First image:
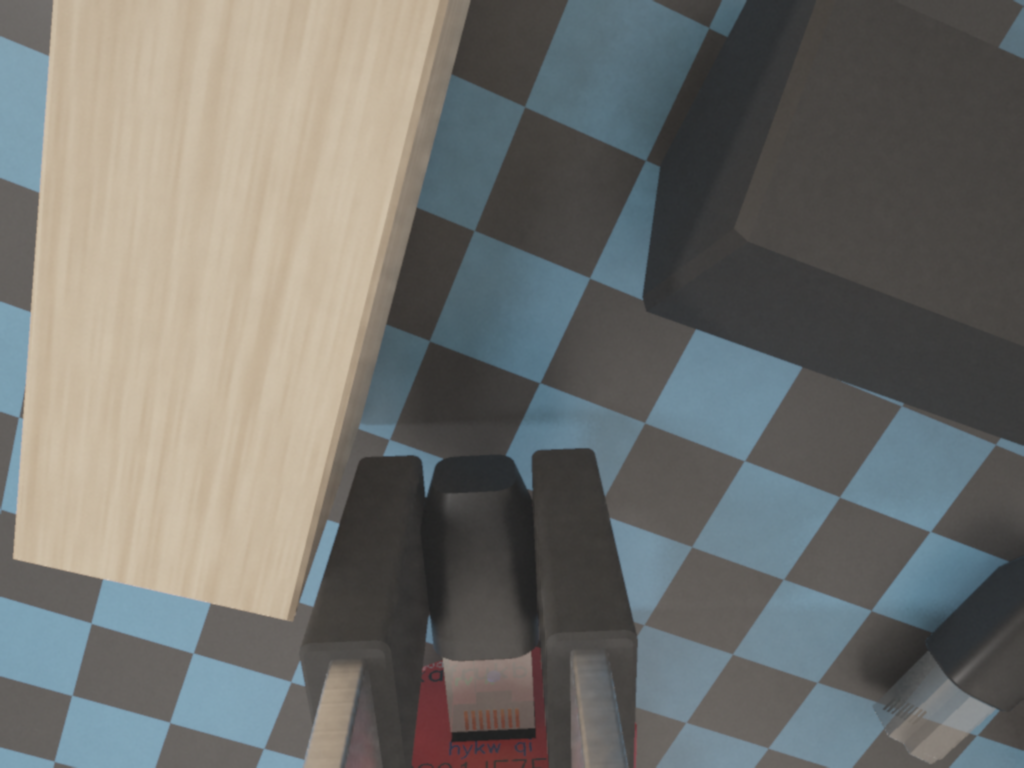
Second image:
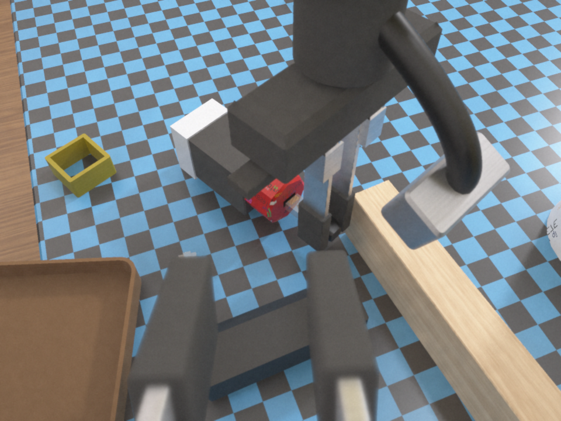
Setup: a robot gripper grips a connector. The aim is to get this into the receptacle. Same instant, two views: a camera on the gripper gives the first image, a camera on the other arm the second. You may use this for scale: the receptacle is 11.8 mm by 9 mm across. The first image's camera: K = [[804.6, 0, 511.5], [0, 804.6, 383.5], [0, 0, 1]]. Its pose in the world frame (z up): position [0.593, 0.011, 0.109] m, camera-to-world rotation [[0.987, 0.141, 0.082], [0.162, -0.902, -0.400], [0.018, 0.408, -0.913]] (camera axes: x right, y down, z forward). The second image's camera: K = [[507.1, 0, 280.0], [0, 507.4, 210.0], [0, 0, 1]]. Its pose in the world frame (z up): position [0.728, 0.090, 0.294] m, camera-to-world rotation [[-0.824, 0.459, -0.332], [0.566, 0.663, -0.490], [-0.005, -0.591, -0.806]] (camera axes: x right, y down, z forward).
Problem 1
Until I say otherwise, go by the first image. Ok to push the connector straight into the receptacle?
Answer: Yes. It's lined up and straight, so guide it straight in.
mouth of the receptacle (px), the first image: (493, 721)
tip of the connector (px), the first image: (492, 712)
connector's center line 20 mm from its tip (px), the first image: (484, 599)
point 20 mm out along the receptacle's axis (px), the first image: (485, 609)
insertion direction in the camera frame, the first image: [0.04, 0.91, 0.41]
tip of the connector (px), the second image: (291, 201)
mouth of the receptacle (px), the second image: (289, 199)
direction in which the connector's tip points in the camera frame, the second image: [-0.73, -0.55, 0.41]
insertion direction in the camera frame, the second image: [-0.72, -0.56, 0.41]
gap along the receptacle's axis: 1.6 mm
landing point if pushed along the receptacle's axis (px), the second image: (289, 199)
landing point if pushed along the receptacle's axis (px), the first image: (493, 721)
